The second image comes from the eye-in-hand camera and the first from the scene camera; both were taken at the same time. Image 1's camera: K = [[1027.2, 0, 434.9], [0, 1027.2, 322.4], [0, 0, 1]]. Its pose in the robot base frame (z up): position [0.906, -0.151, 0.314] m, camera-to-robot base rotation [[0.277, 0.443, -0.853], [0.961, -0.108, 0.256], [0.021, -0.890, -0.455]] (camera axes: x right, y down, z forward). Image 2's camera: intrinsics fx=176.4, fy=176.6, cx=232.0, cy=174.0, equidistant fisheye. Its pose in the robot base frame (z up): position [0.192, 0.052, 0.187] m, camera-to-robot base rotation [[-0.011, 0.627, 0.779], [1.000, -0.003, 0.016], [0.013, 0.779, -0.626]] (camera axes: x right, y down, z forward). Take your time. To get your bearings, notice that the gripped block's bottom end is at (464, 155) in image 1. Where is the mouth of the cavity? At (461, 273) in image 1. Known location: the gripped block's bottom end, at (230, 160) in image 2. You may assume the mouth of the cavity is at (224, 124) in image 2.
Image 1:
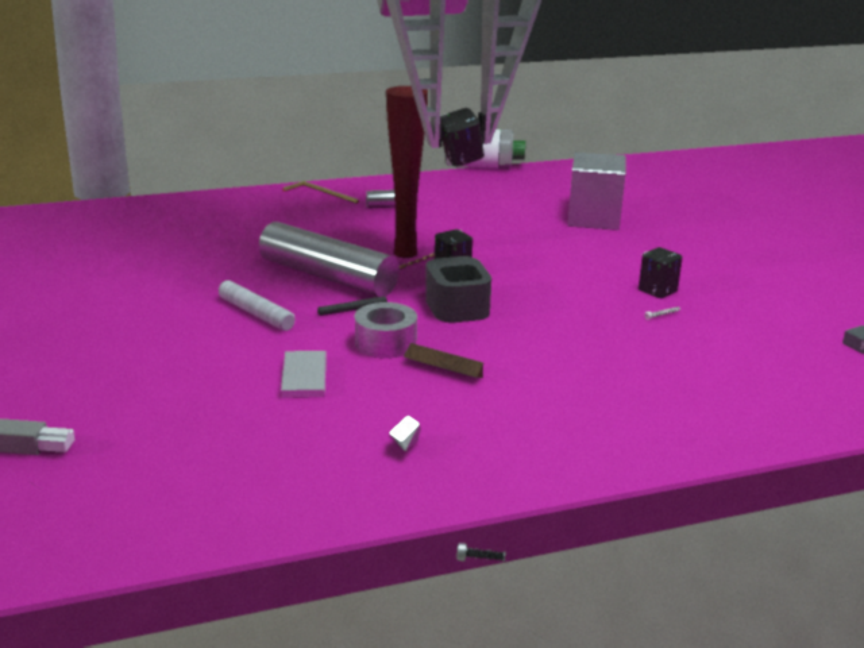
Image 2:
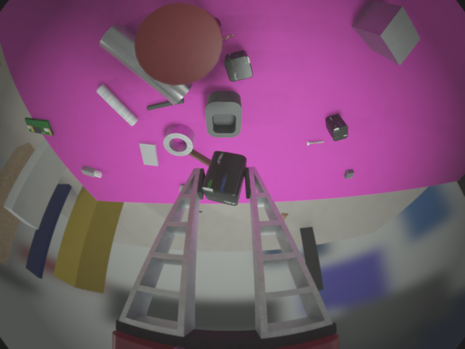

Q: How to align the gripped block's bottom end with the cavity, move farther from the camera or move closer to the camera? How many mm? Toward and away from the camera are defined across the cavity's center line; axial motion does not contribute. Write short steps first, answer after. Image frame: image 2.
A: Image 2: leading end at (230, 160), cavity at (224, 124)
Image 1: leading end at (464, 155), cavity at (461, 273)
Let g be the gap along the axis, d the offset away from image 2's camera, and s the offset to the right in image 2
s ≈ 6.1 mm
In image 2 it looks 25.3 mm out along the axis: 0.57 g + 0.82 d - 0.02 s = 25.3
In image 1 it looks 78.2 mm out along the axis: 0.91 g - 0.39 d + 0.12 s = 78.2
Solving: g = 75.8 mm, d = -21.7 mm
Answer: farther, 21.7 mm

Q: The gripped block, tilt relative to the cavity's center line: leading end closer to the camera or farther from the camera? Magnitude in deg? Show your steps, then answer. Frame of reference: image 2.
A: Leading end at (230, 160)
20 mm back along its center line: (223, 186)
If it were straight, that would be at (231, 184)
The difference has a component of 4.0 px farther from the camera
At about 0.9 px/mm, that's 4.0 / 0.9 = 4.4 mm
Its tail end leans asin(4.4 / 20) = 13° that way, so its leading end points closer to the camera
Answer: closer, 13 degrees

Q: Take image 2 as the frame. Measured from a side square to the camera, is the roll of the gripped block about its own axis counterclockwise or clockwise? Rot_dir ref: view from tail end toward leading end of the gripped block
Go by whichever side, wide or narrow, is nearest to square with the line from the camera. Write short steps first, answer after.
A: Across its leading end, its midline runs from (216, 158) to (245, 163)
Square to the camera, that would run from (216, 156) to (245, 165)
So it's rolled about 11° counterclockwise
Answer: counterclockwise
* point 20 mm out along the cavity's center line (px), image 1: (462, 246)
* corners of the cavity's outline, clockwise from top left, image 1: (437, 267), (473, 264), (484, 279), (447, 282)
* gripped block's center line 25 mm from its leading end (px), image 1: (459, 123)
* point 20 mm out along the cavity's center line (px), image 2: (223, 135)
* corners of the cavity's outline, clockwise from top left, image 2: (211, 114), (236, 114), (235, 133), (212, 133)
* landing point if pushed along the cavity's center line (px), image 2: (230, 106)
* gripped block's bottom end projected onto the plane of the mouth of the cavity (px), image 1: (460, 260)
